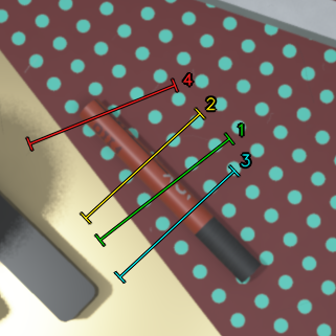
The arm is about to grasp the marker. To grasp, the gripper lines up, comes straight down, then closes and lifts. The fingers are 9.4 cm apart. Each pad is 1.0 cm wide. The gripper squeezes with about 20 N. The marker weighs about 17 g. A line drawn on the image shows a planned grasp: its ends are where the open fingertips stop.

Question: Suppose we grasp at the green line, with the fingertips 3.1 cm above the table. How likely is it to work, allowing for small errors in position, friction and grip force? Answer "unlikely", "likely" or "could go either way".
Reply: unlikely
